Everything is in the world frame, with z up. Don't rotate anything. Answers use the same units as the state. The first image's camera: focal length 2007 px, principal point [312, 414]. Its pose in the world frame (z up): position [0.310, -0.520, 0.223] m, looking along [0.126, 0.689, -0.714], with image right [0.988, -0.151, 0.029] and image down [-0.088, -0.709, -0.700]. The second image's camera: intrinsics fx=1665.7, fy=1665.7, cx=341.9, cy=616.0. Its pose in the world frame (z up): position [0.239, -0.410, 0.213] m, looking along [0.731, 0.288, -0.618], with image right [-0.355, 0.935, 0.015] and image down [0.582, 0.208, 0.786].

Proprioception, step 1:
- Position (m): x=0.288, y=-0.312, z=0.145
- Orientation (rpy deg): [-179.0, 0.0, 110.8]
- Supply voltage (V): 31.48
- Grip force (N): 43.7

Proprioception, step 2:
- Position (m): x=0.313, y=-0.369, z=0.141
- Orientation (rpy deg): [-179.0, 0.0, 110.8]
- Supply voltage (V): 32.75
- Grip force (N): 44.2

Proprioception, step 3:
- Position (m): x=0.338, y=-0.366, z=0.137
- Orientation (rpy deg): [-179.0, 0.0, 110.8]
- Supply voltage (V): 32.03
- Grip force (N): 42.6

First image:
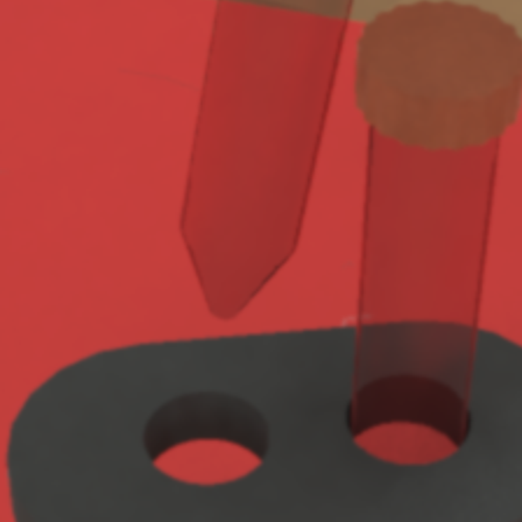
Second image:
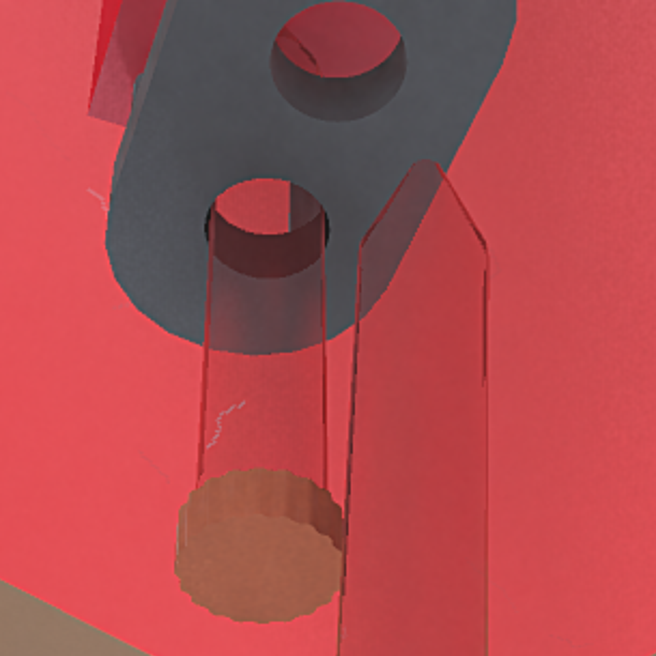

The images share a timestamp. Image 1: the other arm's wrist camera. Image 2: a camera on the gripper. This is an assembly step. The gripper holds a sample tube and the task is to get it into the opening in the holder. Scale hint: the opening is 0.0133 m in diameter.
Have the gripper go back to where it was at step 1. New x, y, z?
x=0.288, y=-0.312, z=0.145
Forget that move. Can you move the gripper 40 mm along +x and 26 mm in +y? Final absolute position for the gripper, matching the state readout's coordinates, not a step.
x=0.378, y=-0.340, z=0.137
